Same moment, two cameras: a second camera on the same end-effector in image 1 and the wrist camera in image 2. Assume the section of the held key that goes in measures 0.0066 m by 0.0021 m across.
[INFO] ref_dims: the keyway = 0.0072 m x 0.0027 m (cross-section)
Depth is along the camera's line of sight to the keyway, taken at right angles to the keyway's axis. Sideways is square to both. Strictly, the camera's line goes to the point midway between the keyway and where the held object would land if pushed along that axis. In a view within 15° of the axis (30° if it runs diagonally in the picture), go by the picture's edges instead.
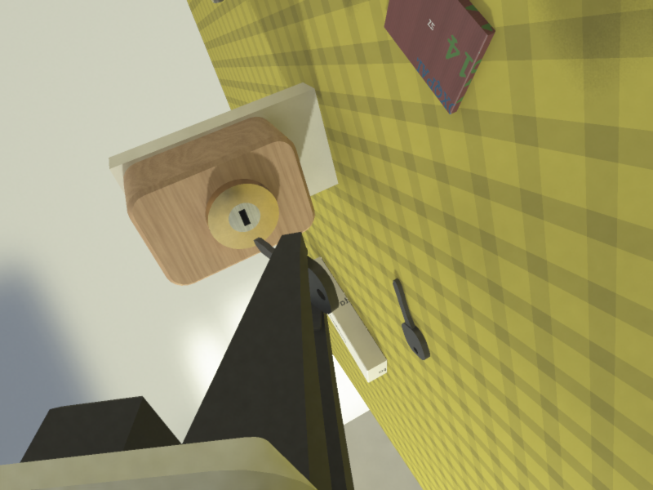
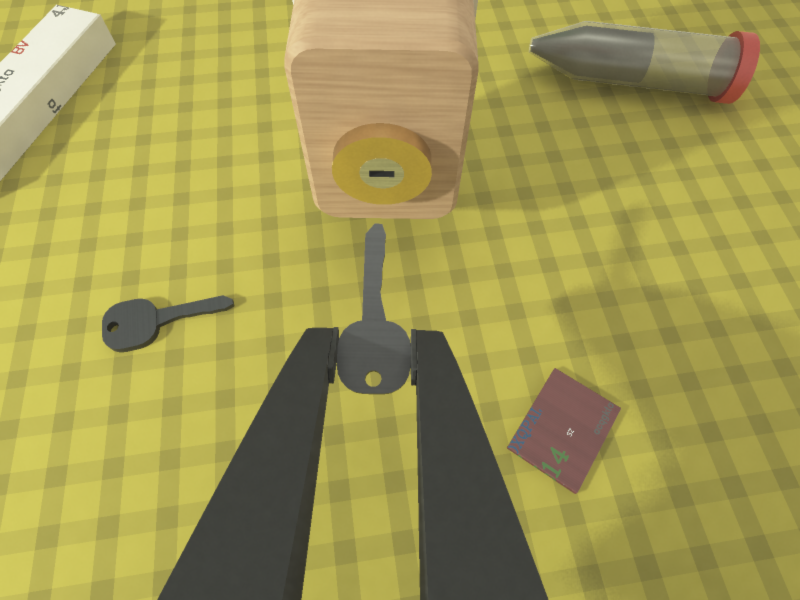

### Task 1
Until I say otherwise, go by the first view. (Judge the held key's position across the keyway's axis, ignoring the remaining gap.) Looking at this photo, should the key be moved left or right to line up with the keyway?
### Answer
It should be moved right.
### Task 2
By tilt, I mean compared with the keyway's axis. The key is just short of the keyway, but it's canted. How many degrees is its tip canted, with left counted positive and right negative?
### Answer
+13°
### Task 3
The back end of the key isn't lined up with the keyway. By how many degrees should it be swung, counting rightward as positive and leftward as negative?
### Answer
-13°
